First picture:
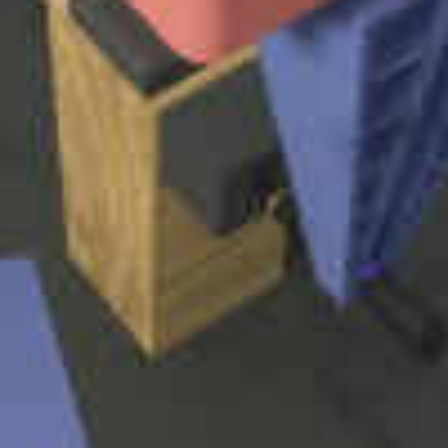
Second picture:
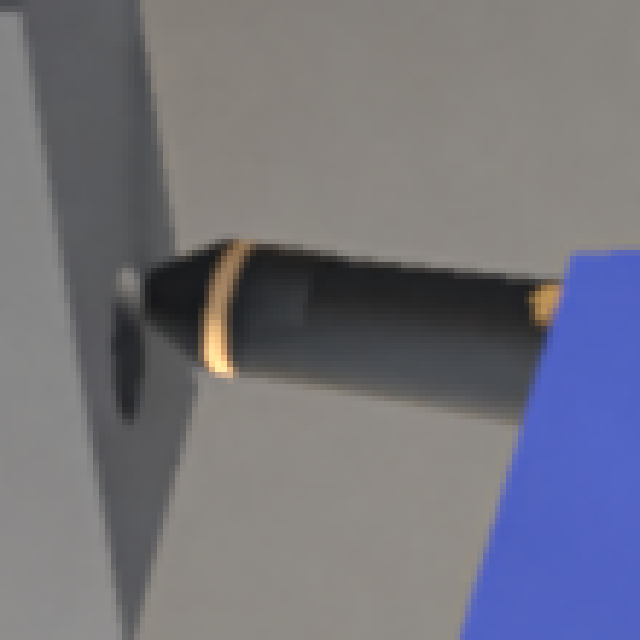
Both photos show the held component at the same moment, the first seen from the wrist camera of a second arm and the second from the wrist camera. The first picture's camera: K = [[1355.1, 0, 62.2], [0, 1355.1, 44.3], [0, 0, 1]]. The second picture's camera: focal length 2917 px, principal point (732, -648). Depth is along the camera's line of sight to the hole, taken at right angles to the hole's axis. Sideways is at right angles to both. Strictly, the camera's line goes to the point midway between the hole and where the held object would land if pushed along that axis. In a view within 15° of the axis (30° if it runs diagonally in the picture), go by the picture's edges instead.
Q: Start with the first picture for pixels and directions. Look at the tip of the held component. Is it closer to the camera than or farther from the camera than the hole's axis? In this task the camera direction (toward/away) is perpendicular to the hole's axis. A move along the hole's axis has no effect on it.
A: Farther
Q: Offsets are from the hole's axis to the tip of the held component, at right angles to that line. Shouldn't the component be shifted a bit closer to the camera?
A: Yes
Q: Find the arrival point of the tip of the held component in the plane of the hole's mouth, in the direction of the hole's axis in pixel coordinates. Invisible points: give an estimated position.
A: (268, 189)
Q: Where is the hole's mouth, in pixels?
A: (269, 177)
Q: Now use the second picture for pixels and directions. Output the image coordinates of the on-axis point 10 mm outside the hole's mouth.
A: (312, 331)
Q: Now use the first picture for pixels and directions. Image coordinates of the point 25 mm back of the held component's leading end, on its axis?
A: (343, 260)
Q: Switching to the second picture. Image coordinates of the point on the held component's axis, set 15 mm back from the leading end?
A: (408, 332)
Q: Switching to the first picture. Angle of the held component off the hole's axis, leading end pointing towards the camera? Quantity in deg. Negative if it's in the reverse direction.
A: -15
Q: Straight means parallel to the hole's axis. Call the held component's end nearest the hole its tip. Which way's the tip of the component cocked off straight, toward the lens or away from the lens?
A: Away
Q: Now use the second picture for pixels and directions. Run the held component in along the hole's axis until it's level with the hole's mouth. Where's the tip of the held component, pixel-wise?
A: (143, 294)
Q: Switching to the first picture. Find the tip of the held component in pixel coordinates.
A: (269, 191)
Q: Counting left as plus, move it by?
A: -2.0 mm
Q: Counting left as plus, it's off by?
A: 2.0 mm
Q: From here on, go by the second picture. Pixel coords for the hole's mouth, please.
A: (129, 344)
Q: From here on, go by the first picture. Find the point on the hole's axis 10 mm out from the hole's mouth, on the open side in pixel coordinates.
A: (301, 209)
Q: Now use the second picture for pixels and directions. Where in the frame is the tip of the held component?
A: (153, 294)
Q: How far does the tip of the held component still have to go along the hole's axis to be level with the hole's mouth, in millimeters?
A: 0.5 mm
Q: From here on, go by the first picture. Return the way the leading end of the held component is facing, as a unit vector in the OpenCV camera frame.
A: [-0.46, -0.45, 0.77]
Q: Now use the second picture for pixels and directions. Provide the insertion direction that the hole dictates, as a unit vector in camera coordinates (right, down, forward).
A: [-1.00, 0.07, 0.01]
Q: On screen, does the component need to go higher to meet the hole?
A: No
